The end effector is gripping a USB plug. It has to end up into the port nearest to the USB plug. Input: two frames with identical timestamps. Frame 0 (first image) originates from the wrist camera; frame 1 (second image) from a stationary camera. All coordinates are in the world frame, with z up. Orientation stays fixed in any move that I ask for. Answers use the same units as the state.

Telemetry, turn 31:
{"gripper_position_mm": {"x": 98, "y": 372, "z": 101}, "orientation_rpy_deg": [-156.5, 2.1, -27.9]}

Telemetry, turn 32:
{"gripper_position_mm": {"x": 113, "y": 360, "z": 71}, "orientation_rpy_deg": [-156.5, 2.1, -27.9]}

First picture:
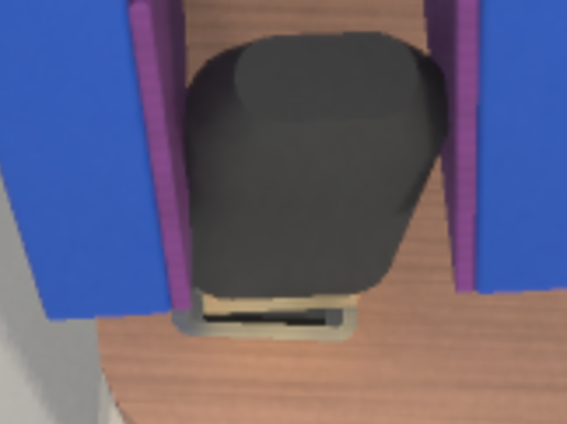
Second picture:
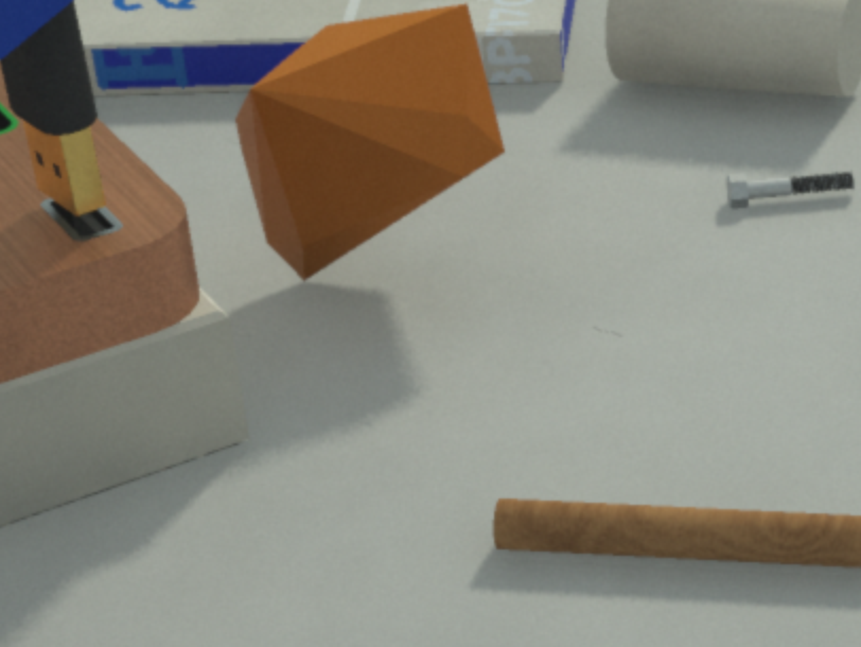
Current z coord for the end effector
71 mm

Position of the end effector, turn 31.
{"x": 98, "y": 372, "z": 101}

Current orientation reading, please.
[-156.5, 2.1, -27.9]

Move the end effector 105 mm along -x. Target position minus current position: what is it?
{"x": -105, "y": 0, "z": 0}
